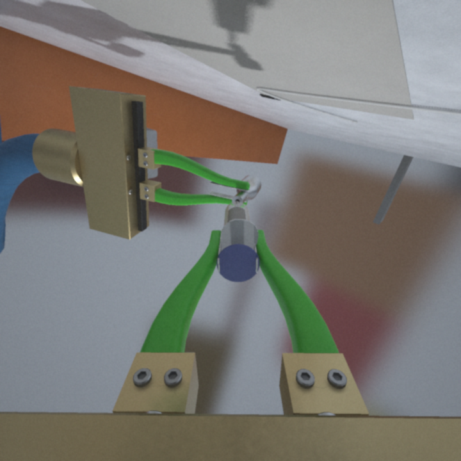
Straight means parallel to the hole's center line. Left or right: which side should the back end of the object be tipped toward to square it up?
Left
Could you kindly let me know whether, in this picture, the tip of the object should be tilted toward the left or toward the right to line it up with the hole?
The tip should be tilted toward the right.
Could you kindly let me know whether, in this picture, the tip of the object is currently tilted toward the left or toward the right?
The tip is tilted toward the left.
